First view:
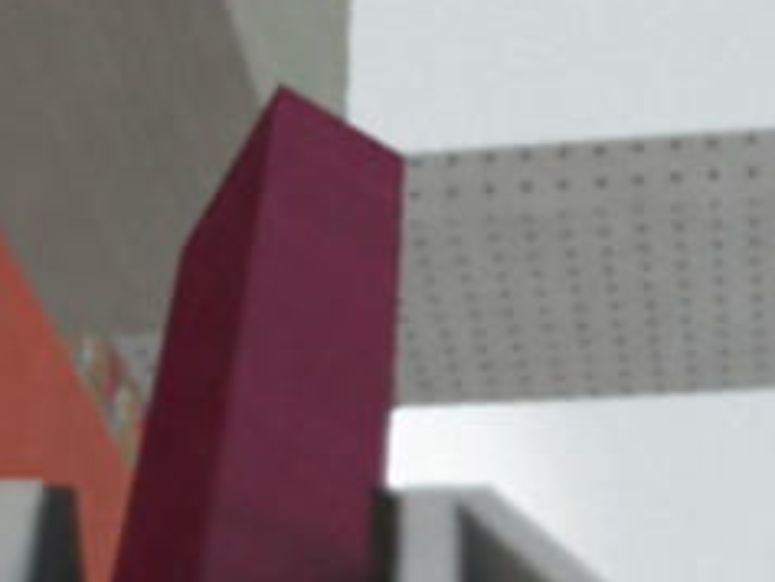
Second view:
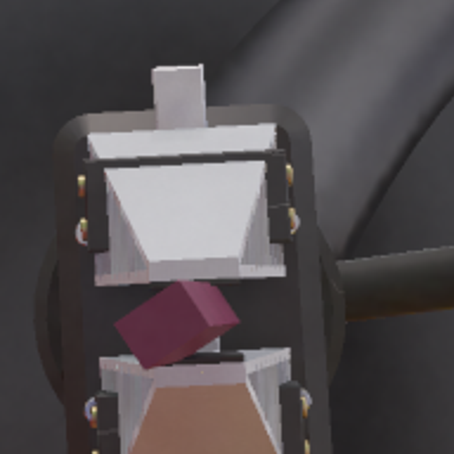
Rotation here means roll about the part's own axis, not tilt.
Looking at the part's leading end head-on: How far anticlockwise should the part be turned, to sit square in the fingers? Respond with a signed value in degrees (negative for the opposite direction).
-31
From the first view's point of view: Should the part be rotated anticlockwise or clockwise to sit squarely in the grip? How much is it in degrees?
anticlockwise, 31 degrees
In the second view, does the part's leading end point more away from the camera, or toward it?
toward
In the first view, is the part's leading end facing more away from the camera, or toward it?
away
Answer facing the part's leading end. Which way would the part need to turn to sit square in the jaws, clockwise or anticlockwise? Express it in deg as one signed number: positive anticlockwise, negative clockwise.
-31
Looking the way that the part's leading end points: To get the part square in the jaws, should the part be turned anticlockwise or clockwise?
anticlockwise
